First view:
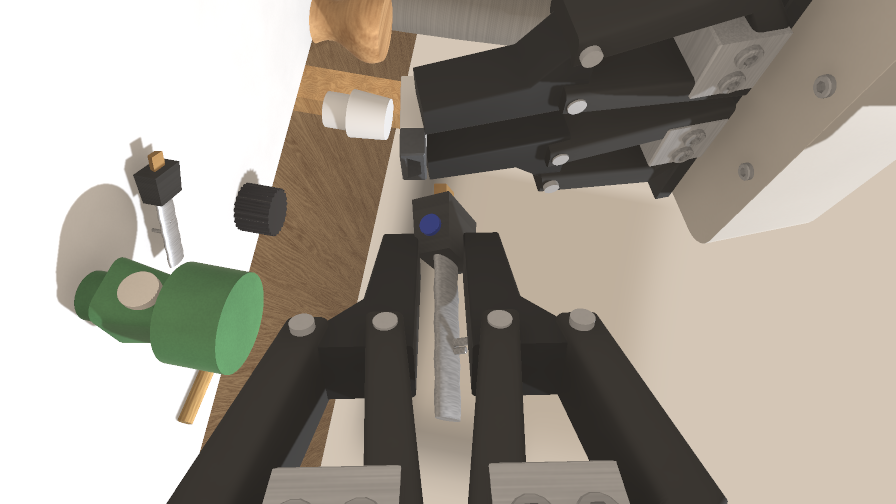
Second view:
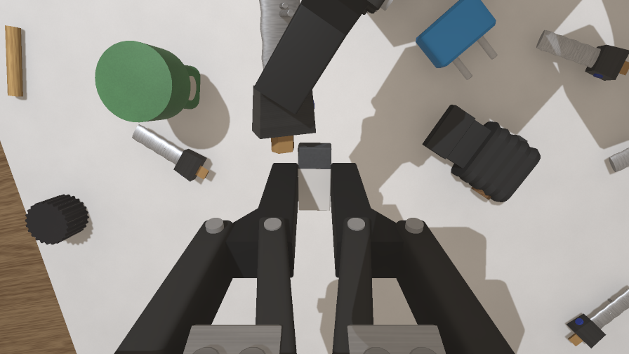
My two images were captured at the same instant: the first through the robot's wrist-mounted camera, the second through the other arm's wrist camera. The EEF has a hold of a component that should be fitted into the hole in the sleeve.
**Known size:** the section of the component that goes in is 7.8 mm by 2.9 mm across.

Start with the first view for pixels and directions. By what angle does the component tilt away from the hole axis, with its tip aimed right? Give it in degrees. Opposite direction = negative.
0
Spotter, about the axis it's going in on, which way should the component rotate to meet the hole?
Clockwise
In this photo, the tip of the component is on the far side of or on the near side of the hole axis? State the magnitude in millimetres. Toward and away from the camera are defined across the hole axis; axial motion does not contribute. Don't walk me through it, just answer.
9.6 mm to the far side
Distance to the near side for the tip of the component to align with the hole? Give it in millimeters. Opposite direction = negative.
9.6
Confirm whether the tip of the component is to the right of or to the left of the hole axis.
Right
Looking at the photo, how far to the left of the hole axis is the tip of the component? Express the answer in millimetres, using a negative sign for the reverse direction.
-8.0
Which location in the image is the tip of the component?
[445, 189]
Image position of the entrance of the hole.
[413, 168]
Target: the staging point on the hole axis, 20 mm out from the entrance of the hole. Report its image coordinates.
[412, 242]
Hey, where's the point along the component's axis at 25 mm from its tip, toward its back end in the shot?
[446, 278]
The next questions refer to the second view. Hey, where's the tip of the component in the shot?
[284, 151]
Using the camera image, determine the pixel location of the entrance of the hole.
[314, 145]
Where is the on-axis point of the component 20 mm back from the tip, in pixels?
[282, 89]
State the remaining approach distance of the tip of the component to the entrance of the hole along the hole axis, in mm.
0.2 mm
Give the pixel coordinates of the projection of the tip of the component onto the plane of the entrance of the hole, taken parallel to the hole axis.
[284, 152]
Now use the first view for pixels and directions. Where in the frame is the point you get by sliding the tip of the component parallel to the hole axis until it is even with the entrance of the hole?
[445, 188]
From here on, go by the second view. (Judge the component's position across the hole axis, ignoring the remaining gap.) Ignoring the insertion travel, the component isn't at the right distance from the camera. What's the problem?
It's too close to the camera.
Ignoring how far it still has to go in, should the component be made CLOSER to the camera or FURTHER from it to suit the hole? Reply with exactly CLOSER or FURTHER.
FURTHER
